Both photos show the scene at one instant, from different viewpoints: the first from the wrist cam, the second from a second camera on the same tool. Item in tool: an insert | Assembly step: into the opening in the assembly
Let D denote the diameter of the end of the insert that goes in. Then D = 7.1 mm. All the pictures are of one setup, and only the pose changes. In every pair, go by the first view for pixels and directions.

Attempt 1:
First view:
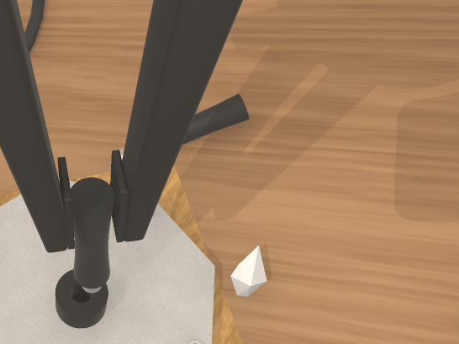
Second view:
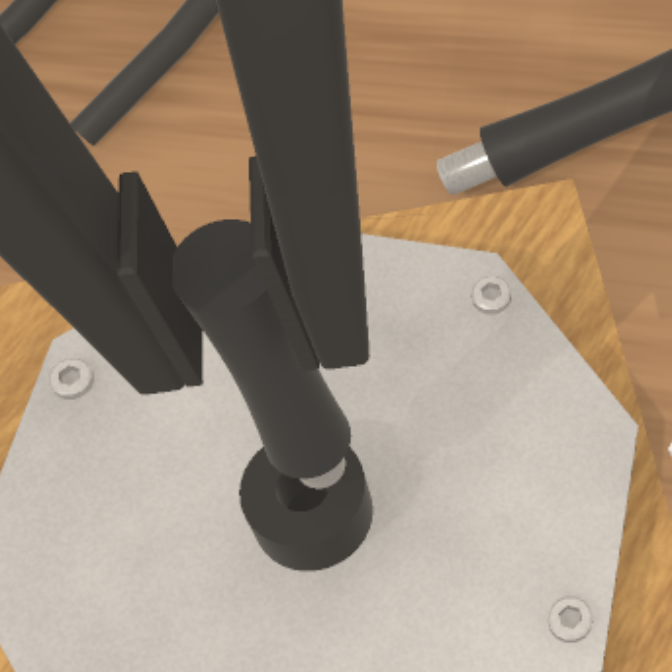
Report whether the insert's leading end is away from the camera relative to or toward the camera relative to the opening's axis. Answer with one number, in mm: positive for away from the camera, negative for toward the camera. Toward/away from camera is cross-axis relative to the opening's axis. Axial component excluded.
+2

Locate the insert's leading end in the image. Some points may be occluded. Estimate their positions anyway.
(91, 283)

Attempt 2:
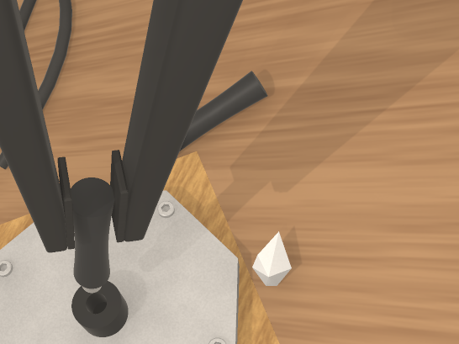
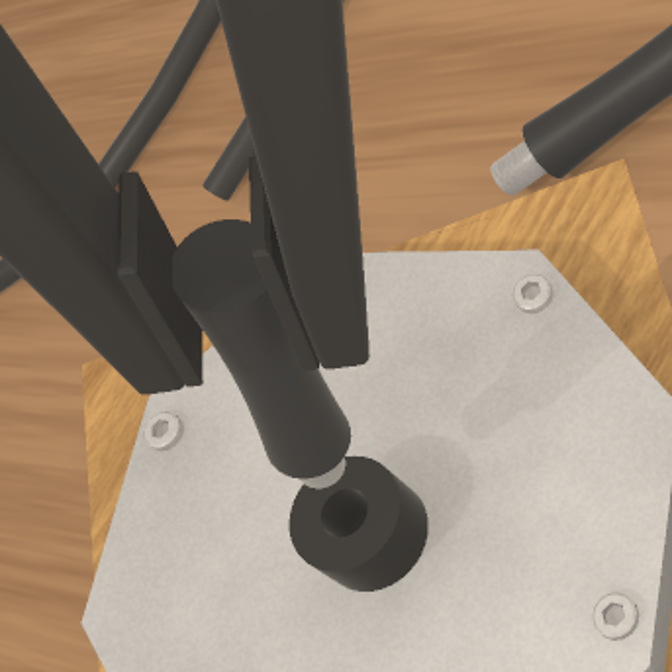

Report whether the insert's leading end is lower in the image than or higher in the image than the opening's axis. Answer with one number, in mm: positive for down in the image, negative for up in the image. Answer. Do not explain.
-3

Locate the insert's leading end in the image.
(91, 283)

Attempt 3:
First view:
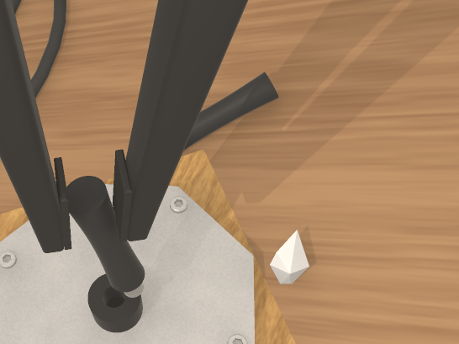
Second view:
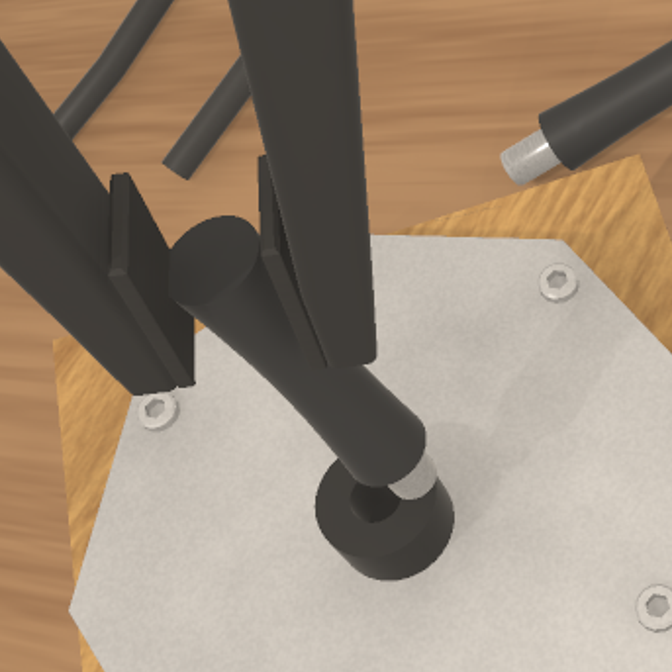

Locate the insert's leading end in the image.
(133, 288)

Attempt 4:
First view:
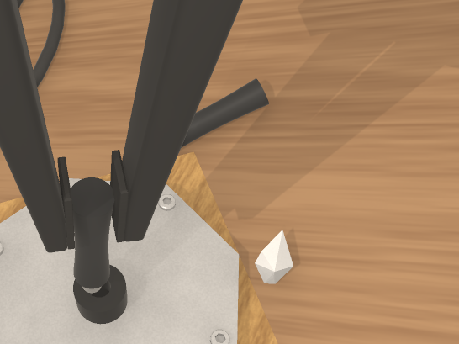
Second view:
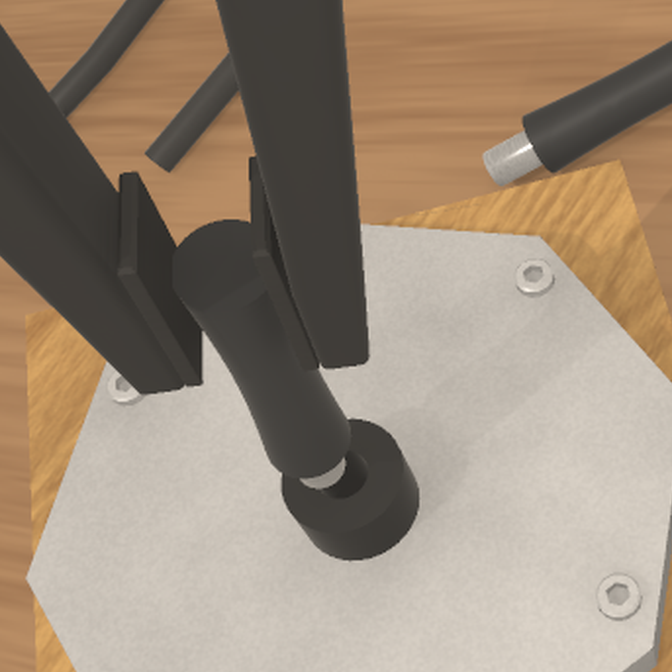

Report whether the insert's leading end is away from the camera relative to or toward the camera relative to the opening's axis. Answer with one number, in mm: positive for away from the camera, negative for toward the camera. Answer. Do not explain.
+1

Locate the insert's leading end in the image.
(91, 283)

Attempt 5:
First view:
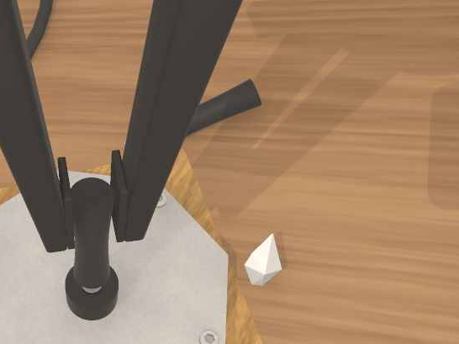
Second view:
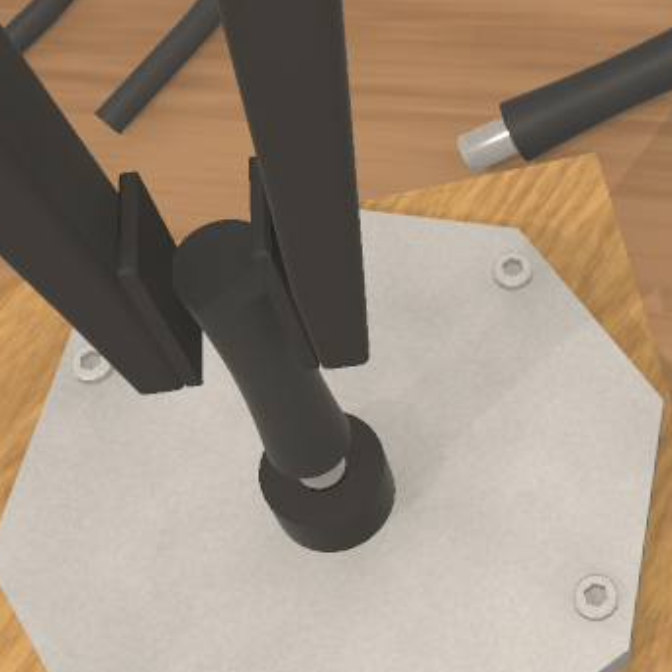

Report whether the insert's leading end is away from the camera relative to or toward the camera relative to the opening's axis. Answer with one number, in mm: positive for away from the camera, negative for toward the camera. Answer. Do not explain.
0

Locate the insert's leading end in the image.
(91, 283)
